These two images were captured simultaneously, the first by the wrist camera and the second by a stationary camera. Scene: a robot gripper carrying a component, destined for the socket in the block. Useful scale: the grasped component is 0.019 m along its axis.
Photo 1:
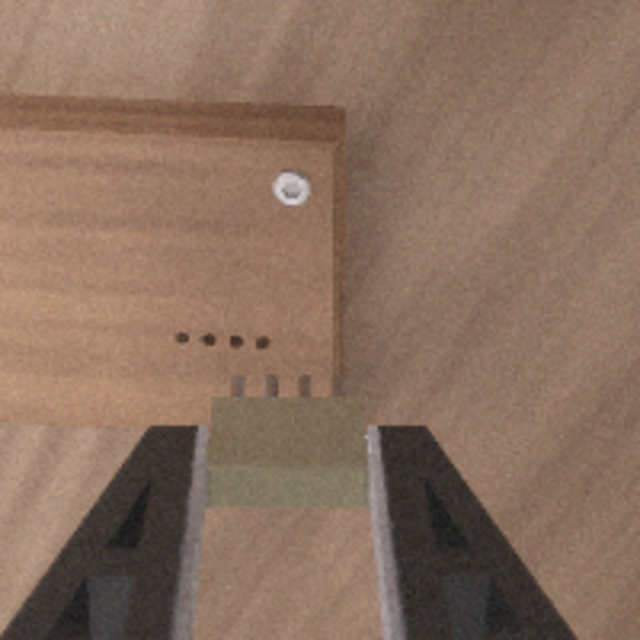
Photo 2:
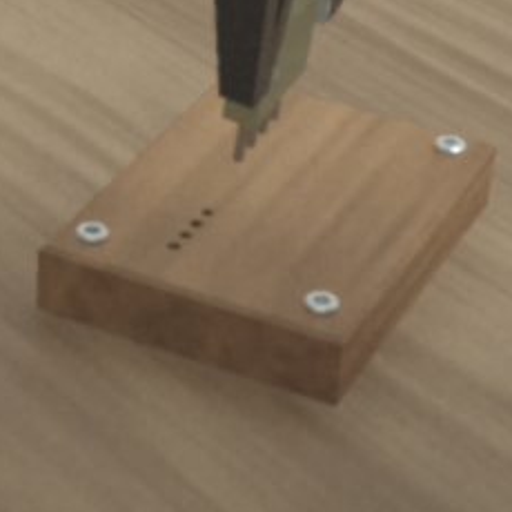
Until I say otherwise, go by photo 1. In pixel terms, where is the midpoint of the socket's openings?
[222, 341]
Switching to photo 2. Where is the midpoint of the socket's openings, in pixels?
[190, 228]
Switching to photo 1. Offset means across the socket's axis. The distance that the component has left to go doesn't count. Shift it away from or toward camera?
Away
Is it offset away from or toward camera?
Toward
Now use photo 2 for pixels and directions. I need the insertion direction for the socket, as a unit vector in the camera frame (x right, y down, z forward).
[-0.01, 0.83, 0.56]
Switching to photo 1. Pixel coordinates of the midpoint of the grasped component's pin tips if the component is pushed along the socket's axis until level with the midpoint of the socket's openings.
[309, 260]
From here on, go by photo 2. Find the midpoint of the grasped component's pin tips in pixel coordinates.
[255, 137]
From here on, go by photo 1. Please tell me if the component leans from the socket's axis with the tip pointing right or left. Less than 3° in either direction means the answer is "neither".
left
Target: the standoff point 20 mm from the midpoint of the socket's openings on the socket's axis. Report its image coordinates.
[194, 445]
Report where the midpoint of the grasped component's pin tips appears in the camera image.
[287, 379]
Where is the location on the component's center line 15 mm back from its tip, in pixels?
[287, 461]
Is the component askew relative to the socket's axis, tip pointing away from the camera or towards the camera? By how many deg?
away, 8°
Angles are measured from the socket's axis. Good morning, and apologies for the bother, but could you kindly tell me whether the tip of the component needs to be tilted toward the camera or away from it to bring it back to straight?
Toward
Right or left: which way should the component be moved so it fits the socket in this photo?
left
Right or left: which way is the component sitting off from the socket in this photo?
right
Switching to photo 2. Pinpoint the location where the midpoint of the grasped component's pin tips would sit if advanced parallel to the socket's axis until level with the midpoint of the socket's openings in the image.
[241, 292]
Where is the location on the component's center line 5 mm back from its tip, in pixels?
[261, 106]
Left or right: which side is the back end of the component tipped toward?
Right
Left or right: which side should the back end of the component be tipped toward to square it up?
Left
